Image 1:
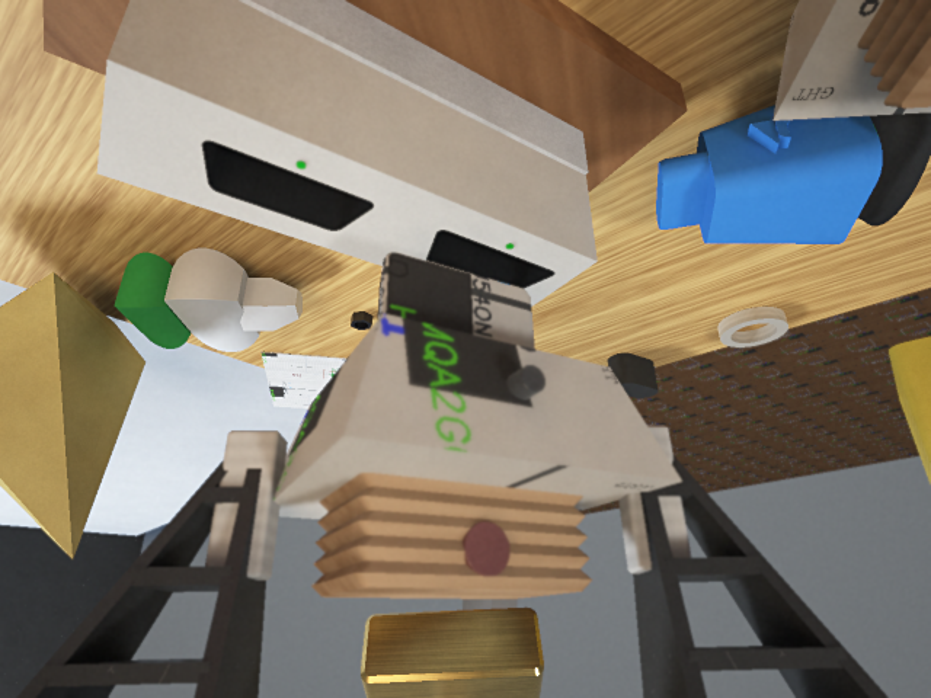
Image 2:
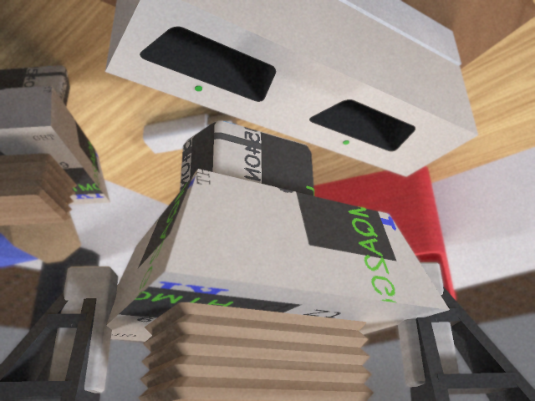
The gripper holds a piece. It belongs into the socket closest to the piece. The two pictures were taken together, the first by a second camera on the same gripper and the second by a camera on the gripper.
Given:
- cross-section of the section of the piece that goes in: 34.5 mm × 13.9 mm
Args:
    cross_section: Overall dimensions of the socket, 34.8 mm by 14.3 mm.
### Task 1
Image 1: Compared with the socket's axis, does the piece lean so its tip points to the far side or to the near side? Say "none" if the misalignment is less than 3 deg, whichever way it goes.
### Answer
none
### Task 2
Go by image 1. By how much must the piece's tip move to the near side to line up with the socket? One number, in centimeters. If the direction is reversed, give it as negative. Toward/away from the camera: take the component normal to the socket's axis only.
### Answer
-1.4
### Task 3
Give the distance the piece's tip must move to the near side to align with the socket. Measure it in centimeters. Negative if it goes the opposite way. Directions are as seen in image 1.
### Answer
-1.4
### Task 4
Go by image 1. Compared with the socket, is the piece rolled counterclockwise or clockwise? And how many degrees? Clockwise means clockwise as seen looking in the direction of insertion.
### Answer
Counterclockwise, 4 deg
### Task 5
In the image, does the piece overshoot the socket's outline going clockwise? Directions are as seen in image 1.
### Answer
No.
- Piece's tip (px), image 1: (449, 286)
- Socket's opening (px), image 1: (486, 265)
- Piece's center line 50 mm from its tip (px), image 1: (451, 522)
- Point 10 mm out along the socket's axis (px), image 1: (487, 300)
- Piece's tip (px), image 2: (254, 146)
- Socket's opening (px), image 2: (215, 65)
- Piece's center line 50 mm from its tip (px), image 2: (255, 344)
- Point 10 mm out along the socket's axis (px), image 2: (215, 97)
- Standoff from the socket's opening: 1.5 cm
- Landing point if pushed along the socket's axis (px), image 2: (253, 100)
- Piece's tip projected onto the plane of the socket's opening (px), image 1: (449, 231)
